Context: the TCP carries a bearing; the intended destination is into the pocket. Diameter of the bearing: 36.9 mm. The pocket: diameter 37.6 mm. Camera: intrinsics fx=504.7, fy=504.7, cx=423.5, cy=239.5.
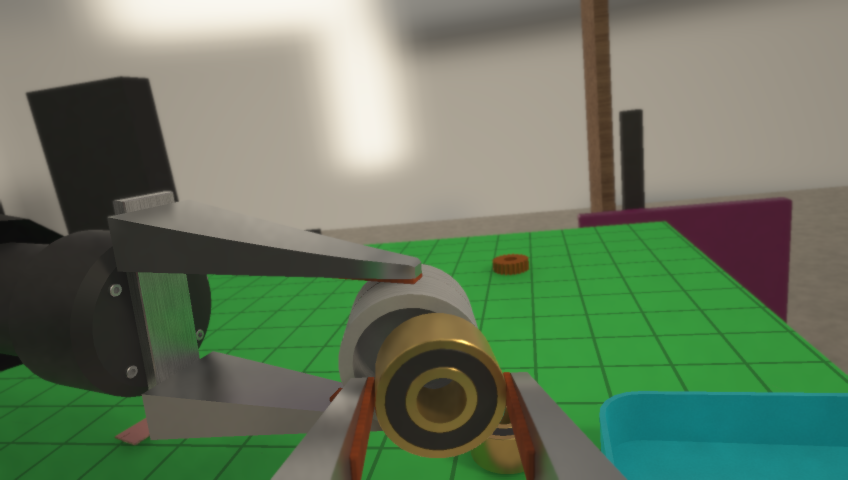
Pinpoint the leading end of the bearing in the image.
(434, 368)
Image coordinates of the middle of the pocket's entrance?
(412, 363)
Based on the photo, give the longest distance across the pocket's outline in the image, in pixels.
118 px
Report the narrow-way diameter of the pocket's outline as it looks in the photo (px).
108 px
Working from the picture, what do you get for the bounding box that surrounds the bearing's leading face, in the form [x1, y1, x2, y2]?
[375, 313, 493, 420]
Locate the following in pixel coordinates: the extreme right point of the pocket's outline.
(471, 360)
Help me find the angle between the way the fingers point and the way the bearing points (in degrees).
5.1°
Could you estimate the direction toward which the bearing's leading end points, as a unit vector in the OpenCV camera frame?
[-0.08, -0.24, 0.97]
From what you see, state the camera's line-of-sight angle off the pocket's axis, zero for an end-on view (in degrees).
27.4°
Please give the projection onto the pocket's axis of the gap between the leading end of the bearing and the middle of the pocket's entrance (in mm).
3.2 mm
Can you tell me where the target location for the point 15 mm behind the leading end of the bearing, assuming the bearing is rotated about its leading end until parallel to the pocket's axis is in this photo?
(437, 394)
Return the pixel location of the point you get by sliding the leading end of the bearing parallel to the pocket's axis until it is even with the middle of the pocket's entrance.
(434, 363)
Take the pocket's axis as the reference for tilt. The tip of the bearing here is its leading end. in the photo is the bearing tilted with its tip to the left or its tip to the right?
left
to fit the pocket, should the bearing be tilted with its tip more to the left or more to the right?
right
